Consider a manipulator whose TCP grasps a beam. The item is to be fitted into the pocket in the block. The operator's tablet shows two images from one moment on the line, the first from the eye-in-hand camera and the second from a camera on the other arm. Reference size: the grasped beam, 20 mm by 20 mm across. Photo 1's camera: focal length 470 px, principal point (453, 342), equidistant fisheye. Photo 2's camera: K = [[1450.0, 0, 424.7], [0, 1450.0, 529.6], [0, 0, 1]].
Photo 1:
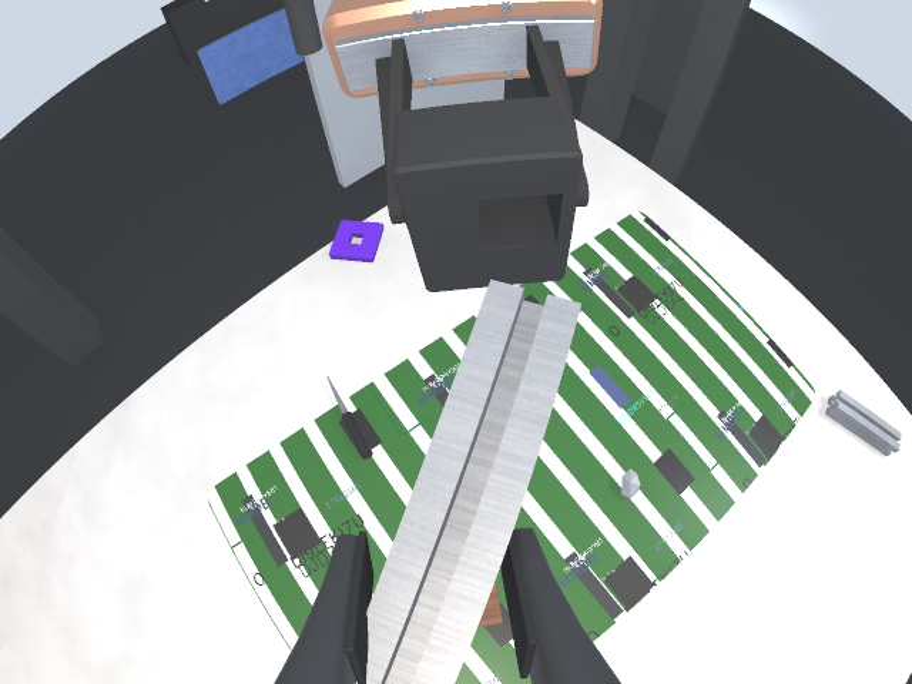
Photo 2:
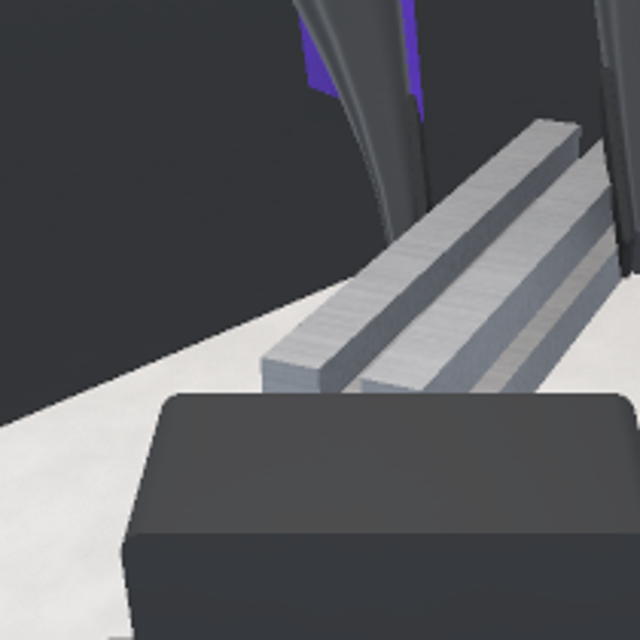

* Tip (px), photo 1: (534, 312)
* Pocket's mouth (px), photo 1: (520, 224)
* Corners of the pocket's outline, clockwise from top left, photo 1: (477, 200), (562, 193), (556, 245), (482, 251)
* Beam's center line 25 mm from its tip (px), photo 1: (501, 413)
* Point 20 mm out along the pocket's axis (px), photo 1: (530, 289)
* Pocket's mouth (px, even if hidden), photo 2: (329, 590)
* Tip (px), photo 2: (341, 450)
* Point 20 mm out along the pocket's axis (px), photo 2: (338, 480)
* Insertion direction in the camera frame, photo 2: [0.00, 0.58, -0.81]
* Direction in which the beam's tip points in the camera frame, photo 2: [-0.39, 0.50, -0.77]
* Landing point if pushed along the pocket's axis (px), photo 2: (329, 590)
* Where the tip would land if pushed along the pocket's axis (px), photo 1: (520, 224)

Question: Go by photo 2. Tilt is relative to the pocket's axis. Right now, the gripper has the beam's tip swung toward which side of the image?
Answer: Left

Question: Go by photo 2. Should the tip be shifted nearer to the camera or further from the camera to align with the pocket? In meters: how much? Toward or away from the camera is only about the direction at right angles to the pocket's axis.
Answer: 0.0000 m

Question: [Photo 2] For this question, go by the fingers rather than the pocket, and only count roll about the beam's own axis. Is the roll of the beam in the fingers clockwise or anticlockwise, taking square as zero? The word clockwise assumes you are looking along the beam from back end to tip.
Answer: Anticlockwise
